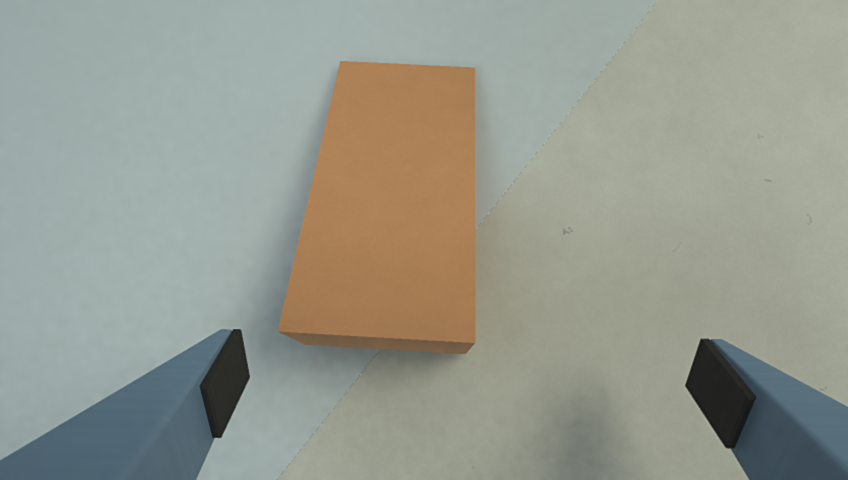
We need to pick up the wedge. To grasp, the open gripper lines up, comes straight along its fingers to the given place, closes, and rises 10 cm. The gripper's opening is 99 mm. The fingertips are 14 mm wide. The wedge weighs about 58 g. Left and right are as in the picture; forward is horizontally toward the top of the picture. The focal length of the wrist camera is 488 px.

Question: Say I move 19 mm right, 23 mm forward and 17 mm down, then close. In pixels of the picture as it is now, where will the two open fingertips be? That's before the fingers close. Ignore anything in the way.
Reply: [350, 272] and [714, 279]

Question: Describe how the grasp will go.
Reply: A finger hits the wedge on the way in.

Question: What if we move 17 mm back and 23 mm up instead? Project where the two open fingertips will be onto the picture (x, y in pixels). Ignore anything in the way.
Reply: [188, 440] and [781, 452]

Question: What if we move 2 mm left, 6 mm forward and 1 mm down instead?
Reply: [241, 325] and [673, 333]

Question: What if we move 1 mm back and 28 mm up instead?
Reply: [189, 340] and [779, 352]
